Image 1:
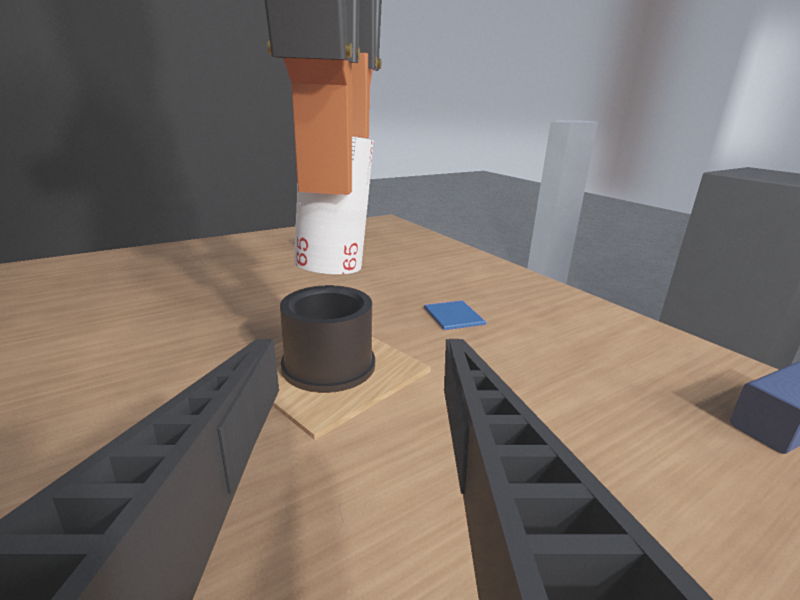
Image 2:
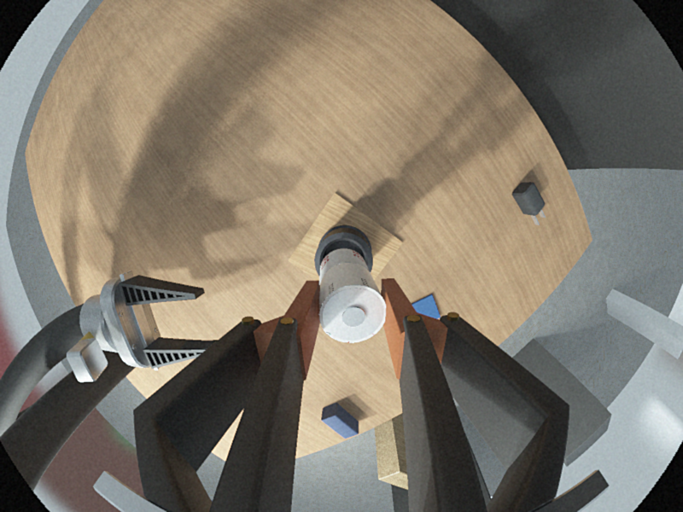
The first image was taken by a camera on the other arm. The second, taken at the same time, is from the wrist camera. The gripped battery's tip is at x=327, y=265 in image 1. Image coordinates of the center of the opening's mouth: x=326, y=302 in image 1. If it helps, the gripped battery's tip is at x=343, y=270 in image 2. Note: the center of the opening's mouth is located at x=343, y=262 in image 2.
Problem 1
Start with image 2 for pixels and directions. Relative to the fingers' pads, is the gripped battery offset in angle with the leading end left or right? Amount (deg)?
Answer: 6° left
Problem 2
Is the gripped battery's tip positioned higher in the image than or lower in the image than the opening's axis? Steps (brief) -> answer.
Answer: Leading end at x=343, y=270, opening at x=343, y=262
Gap along the axis ≈ 20.4 mm
Pushed straight in, it lands at x=344, y=263
Its miss has a component of 1.3 px down in the image
Scale that way ≈ 1.22 px/mm
Offset = 1.3 / 1.22 = 1.1 mm
Final answer: Lower
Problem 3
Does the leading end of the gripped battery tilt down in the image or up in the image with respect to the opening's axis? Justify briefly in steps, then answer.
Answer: Leading end at x=343, y=270
50 mm back along its center line: x=351, y=305
If it were straight, that would be at x=340, y=298
The difference has a component of 6.4 px down in the image
At about 1.76 px/mm, that's 6.4 / 1.76 = 3.6 mm
Its back end leans asin(3.6 / 50) = 4° that way, so its leading end points up in the image
Final answer: Up
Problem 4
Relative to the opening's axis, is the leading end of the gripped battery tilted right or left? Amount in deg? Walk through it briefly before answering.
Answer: Leading end at x=343, y=270
50 mm back along its center line: x=351, y=305
If it were straight, that would be at x=340, y=298
The difference has a component of 10.4 px right
At about 1.94 px/mm, that's 10.4 / 1.94 = 5.4 mm
Its back end leans asin(5.4 / 50) = 6° that way, so its leading end points left
Final answer: 6° left
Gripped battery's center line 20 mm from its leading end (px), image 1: x=330, y=225
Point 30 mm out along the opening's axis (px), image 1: x=324, y=246
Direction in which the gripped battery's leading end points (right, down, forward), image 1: [-0.12, 0.94, 0.32]
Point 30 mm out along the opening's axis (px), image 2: x=342, y=273
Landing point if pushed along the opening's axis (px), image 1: x=329, y=302
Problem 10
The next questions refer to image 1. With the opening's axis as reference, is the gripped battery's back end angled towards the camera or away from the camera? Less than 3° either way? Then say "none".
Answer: Away
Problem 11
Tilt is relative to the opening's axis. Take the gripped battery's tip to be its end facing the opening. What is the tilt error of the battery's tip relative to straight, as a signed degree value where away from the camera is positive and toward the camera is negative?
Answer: -5°
